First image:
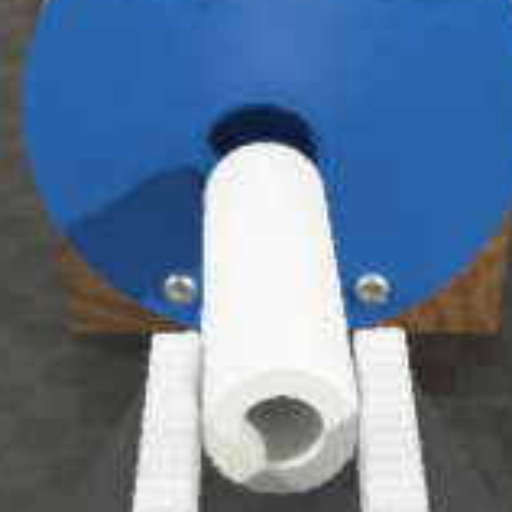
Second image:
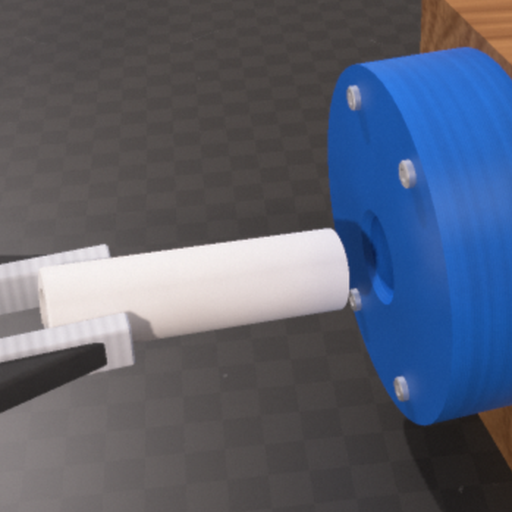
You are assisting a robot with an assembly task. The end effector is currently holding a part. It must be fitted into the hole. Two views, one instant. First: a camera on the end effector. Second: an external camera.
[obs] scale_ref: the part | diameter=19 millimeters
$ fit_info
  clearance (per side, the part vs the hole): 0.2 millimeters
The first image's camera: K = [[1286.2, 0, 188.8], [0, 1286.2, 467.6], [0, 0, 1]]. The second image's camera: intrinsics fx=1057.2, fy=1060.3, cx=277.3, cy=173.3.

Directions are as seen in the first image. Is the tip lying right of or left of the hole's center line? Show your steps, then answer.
Tip at (264, 200), hole at (258, 166)
Gap along the axis ≈ 11.2 mm
Pushed straight in, it lands at (266, 165)
Its miss has a component of 7.8 px right
Scale that way ≈ 5.99 px/mm
Offset = 7.8 / 5.99 = 1.3 mm
Answer: Right
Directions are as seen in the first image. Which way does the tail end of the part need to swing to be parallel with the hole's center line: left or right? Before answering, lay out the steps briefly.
Tip at (264, 200)
50 mm back along its center line: (276, 360)
If it were straight, that would be at (250, 396)
The difference has a component of 22.1 px right
At about 7.68 px/mm, that's 22.1 / 7.68 = 2.9 mm
Its tail end leans asin(2.9 / 50) = 3° that way, so its tip points left
Answer: Left
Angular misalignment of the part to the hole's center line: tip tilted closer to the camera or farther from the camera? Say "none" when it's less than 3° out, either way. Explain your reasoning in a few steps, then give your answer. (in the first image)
If it were straight, the part would be seen about 30° from end-on
It's seen about 24° from end-on
Its tail end leans 30 - 24 = 6° closer to the camera, so its tip points farther from the camera
Answer: Farther
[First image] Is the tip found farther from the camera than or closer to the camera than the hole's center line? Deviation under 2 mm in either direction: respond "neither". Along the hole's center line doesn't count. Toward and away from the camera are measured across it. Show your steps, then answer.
The first image: tip at (264, 200), hole at (258, 166)
The second image: tip at (333, 268), hole at (377, 257)
Let g be the gap along the axis, d the offset away from the first image's camera, and s the offset to the right in the first image
s ≈ 1.3 mm
In the first image it looks 5.2 mm out along the axis: 0.49 g + 0.87 d - 0.01 s = 5.2
In the second image it looks 10.5 mm out along the axis: 0.96 g + 0.19 d - 0.2 s = 10.5
Solving: g = 11.3 mm, d = -0.4 mm
Answer: neither
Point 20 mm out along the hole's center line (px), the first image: (253, 230)
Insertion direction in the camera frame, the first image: [0.08, -0.67, 0.74]
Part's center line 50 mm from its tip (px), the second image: (121, 300)
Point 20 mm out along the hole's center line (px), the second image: (296, 273)
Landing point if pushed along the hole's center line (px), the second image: (379, 259)
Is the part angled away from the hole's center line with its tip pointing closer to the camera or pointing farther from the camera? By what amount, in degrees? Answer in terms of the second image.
Farther, 7°
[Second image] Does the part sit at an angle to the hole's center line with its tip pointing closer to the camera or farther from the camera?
Farther
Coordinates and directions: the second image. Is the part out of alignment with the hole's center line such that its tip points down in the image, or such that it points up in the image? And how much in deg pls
Down, 3°
